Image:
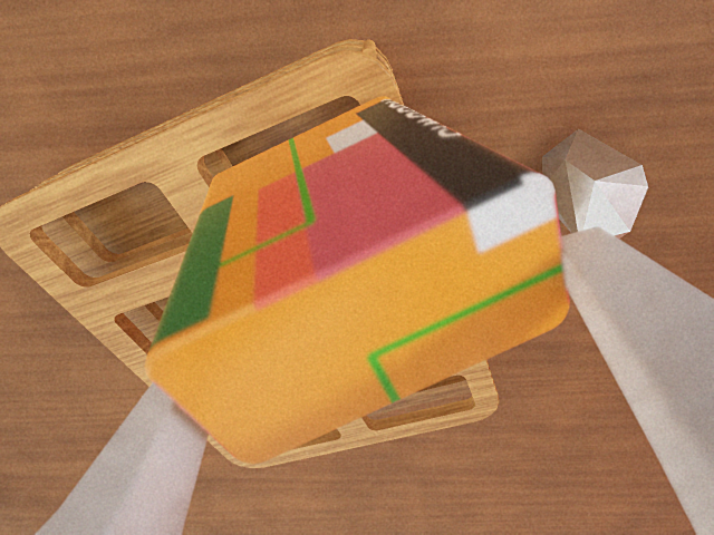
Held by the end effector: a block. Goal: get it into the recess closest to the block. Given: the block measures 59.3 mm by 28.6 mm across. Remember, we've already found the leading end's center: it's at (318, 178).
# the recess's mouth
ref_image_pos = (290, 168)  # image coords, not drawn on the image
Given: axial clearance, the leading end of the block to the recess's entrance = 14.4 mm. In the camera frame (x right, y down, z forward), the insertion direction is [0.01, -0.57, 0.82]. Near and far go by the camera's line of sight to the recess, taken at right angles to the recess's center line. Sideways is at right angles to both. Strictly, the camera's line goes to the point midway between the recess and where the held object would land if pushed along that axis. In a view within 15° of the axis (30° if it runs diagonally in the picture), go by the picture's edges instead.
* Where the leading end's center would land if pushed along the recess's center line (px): (322, 161)
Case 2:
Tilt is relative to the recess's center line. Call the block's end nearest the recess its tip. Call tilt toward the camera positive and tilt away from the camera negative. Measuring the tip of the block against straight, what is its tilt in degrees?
-9°
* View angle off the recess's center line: 23°
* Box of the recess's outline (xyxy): [191, 90, 387, 231]
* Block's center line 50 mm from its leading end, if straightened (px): (292, 270)
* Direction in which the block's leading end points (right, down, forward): [-0.21, -0.49, 0.85]
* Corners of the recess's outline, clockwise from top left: (191, 161), (354, 90), (387, 176), (238, 231)
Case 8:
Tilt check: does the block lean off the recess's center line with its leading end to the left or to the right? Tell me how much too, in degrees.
Left, 10°
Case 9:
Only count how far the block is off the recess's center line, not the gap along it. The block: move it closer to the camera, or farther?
Farther
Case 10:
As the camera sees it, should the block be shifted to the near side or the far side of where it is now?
the far side
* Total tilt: 14°
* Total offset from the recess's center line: 0.0116 m
